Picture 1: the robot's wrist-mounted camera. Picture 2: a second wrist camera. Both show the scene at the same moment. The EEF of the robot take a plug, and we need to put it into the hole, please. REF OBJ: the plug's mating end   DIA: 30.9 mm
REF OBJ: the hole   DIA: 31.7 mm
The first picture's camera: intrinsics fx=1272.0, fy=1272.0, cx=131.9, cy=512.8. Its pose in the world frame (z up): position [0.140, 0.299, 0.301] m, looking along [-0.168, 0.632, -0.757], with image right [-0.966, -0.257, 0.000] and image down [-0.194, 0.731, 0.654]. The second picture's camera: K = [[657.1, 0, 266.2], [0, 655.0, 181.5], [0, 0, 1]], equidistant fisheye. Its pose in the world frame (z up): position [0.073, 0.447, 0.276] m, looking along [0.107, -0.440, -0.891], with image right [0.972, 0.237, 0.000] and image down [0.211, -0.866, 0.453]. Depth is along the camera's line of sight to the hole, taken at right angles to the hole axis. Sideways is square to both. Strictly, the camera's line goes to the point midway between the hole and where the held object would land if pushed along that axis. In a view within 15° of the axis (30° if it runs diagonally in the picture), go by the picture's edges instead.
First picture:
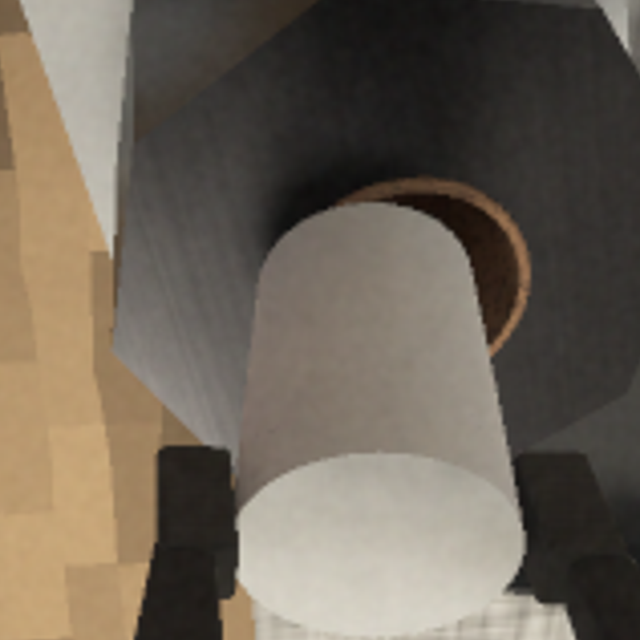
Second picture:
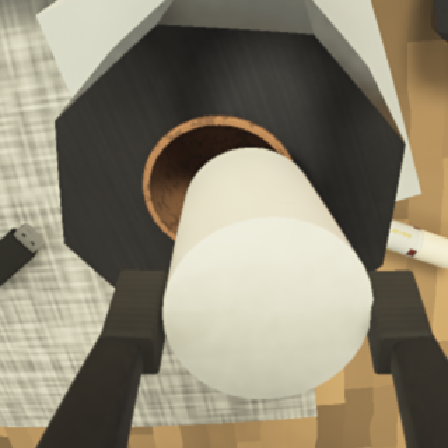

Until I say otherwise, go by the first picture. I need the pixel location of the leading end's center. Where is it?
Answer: (363, 291)
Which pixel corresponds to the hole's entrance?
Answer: (404, 296)
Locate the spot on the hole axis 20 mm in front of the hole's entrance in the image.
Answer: (429, 378)
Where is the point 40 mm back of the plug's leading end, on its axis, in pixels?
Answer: (372, 514)
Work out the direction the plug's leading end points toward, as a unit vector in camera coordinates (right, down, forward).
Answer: [0.09, -0.76, 0.65]
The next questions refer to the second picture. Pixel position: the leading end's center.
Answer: (249, 211)
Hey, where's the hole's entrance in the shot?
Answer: (219, 190)
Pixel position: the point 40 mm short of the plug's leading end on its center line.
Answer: (266, 298)
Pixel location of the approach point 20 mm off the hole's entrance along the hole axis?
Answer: (213, 238)
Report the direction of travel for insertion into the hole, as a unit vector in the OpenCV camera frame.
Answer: [0.00, -0.45, 0.89]
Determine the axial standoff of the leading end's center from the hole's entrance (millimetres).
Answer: 3.8 mm
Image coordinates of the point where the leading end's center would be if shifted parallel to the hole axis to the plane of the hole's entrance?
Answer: (250, 202)
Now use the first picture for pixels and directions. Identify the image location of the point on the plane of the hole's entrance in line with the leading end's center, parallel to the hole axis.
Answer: (360, 276)
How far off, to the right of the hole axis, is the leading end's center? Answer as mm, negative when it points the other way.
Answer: -5.0
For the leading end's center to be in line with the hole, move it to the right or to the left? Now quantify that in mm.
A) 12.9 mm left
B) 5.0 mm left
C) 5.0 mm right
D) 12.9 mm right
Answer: C
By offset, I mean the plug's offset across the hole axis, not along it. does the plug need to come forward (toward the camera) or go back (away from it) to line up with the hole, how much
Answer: back, 5.3 mm
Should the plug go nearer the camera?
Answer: No
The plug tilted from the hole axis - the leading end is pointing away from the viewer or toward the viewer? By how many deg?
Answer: Toward, 6 deg
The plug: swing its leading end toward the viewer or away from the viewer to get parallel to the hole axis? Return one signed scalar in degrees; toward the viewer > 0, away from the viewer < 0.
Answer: -6
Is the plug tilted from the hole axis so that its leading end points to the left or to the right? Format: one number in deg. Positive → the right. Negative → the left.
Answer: 8
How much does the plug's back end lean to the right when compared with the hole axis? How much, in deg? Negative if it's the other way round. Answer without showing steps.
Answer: -8
